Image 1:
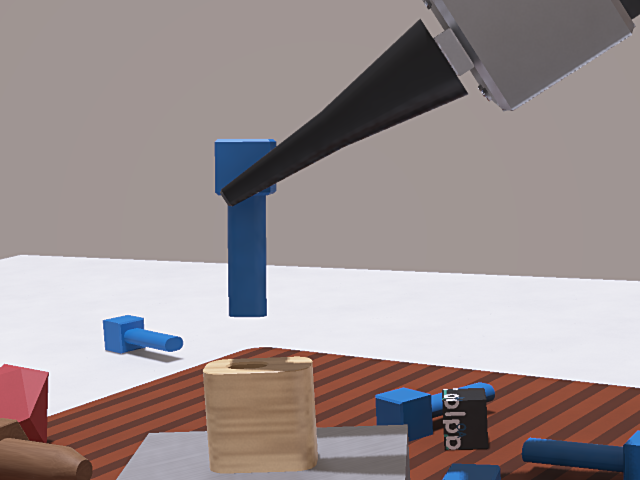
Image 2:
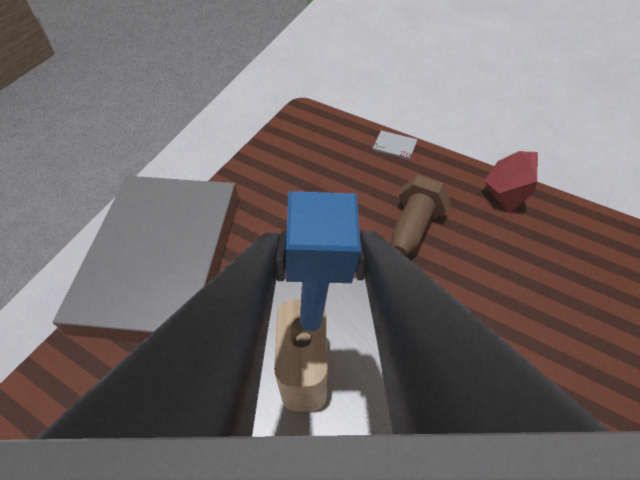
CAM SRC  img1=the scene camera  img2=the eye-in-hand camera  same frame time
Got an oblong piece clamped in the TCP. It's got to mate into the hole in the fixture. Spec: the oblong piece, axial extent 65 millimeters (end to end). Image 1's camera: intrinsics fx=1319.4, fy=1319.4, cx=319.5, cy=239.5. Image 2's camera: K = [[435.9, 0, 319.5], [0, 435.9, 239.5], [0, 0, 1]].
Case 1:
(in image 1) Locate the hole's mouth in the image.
(247, 365)

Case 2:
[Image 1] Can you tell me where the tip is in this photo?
(247, 315)

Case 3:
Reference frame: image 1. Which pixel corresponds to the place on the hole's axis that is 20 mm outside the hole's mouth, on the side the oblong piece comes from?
(243, 311)

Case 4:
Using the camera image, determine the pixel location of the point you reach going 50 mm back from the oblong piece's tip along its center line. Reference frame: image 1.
(246, 180)

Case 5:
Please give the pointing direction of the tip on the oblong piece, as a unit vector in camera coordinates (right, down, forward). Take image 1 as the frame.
[0.01, 1.00, 0.07]

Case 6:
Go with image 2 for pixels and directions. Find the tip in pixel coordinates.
(311, 314)

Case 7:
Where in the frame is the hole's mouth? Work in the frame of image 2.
(301, 331)

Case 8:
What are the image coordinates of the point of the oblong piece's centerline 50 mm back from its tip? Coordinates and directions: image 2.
(319, 247)

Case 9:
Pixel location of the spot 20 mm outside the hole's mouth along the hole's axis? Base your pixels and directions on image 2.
(299, 310)

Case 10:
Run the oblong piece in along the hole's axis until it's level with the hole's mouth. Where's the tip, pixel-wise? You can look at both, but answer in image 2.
(312, 332)

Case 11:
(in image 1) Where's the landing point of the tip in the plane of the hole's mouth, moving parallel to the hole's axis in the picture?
(250, 362)

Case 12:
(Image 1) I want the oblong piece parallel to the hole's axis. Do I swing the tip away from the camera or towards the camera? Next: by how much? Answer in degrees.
away, 4.0 degrees

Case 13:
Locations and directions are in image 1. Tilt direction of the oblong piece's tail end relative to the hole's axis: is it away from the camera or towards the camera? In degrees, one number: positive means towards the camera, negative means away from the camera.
-4.0

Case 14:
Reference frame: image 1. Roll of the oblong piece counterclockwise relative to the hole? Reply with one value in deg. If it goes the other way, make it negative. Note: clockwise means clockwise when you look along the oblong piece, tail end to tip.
0.0

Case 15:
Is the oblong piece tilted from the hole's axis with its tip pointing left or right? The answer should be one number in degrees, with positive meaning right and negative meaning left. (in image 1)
-3.2

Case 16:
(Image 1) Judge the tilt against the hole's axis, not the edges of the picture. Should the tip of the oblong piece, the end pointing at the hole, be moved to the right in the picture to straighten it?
Yes

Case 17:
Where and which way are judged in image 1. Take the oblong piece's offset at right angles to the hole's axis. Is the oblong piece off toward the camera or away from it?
away

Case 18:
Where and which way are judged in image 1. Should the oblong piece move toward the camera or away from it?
toward
